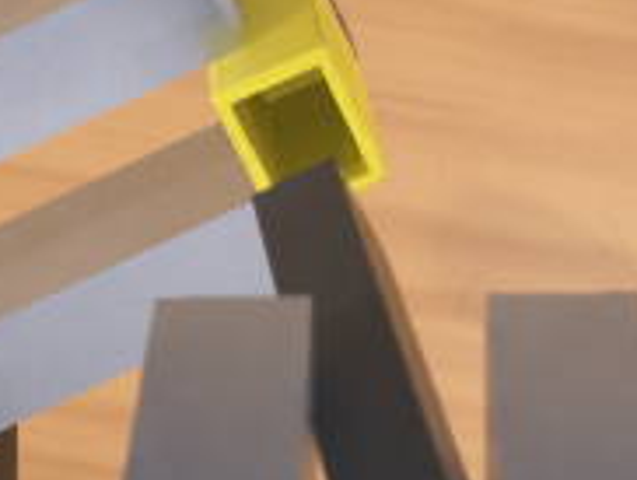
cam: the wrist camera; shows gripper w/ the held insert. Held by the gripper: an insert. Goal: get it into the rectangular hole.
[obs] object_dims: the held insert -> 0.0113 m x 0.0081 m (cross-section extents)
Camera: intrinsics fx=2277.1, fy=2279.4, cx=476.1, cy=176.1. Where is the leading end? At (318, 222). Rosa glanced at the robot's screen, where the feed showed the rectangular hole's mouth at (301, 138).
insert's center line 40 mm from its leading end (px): (392, 456)
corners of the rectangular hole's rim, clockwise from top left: (229, 104), (319, 64), (371, 172), (284, 211)
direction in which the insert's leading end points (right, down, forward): [-0.20, -0.42, 0.89]
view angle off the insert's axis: 27.1°
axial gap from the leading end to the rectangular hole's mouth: 19.6 mm
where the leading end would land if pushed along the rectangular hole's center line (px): (302, 136)
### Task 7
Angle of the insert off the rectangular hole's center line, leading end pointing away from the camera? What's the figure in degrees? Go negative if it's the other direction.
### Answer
-1.1
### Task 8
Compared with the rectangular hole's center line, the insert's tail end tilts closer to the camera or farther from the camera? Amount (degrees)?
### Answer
farther, 1.1°
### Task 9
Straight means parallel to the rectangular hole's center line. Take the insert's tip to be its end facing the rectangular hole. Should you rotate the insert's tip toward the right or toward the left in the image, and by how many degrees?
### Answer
Toward the right, 3.3°
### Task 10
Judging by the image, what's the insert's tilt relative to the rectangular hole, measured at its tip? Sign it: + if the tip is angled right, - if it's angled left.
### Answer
-3.3°
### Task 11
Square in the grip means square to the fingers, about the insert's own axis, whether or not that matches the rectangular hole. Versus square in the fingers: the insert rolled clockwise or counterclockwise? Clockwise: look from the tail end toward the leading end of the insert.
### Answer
counterclockwise
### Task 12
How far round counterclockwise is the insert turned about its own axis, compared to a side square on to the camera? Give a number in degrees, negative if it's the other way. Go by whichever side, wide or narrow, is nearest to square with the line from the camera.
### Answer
10.0
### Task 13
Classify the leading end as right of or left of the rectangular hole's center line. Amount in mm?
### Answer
right, 0.2 mm
